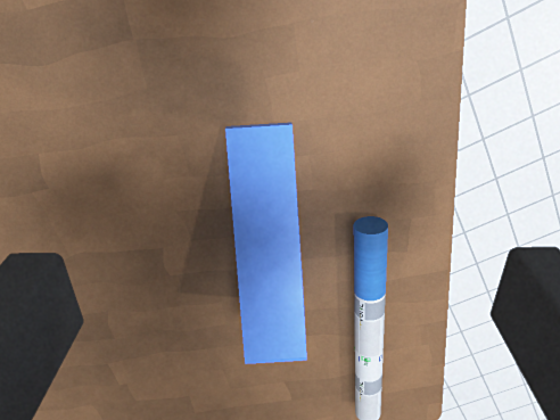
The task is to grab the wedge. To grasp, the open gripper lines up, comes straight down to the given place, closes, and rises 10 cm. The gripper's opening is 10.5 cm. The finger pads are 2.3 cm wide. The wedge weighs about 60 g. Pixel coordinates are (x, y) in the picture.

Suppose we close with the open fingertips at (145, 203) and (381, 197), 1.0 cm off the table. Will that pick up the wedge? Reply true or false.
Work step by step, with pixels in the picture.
Way in: clear.
The fingers overlap it by 1.2 cm from their tips.
Width at the pads: 2.8 cm
Once gripped, the pads press on it head-on.
Weight: about 60 g
Center of mass: (271, 263), 3.0 cm horizontally from the middle of where it's gripped
The pads can hold that.
Answer: true
